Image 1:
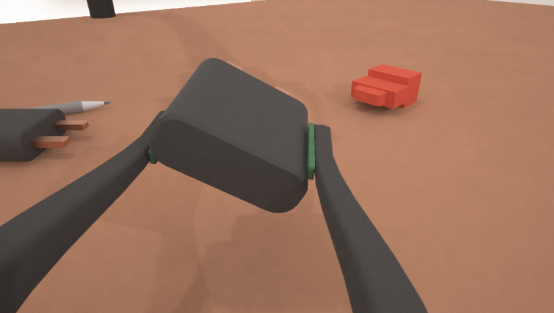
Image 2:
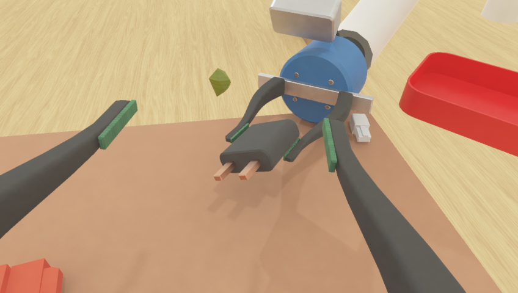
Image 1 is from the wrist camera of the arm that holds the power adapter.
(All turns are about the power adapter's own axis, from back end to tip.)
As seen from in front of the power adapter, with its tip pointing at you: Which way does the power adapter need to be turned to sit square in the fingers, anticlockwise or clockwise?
Clockwise
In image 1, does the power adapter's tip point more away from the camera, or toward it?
Away
